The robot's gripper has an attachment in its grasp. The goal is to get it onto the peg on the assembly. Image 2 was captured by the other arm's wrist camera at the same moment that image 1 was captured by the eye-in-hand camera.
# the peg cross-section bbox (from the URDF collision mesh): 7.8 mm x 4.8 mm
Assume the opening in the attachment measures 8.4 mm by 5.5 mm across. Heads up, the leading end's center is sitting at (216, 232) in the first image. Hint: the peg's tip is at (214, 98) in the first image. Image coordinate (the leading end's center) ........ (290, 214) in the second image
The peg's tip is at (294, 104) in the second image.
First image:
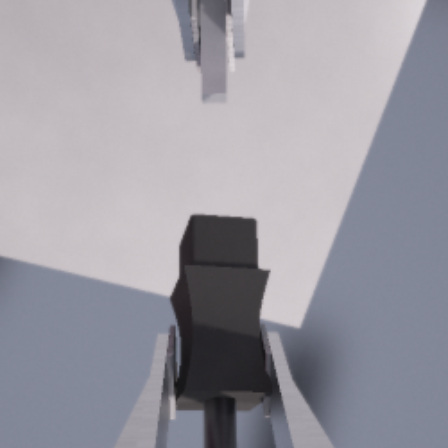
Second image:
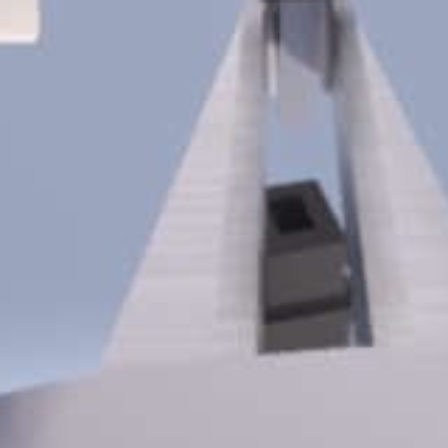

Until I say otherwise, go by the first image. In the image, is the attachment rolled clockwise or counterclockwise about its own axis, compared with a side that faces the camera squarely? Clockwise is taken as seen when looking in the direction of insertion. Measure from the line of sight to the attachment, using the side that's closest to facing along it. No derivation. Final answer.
Clockwise
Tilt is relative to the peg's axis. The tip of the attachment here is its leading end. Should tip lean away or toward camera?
toward
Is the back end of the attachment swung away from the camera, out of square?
No
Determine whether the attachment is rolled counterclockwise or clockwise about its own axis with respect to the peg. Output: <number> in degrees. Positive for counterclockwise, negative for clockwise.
-11
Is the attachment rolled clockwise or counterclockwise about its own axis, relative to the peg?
Clockwise
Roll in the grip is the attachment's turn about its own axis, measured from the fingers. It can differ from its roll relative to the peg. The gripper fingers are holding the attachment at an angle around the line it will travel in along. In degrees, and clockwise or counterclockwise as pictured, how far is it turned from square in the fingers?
11 degrees, clockwise
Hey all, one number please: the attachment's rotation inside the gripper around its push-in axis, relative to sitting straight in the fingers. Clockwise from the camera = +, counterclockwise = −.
11°
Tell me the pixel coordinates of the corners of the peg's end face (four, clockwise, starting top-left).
(201, 93), (227, 93), (226, 103), (202, 103)
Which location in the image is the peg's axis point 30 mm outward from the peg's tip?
(217, 253)
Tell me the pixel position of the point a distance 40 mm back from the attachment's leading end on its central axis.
(220, 434)
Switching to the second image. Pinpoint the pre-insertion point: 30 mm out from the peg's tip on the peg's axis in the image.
(289, 228)
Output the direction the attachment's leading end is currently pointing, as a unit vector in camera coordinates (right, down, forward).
[-0.01, -0.89, -0.45]
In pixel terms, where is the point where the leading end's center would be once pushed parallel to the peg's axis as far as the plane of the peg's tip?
(294, 105)
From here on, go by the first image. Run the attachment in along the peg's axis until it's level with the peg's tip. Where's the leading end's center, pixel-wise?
(214, 98)
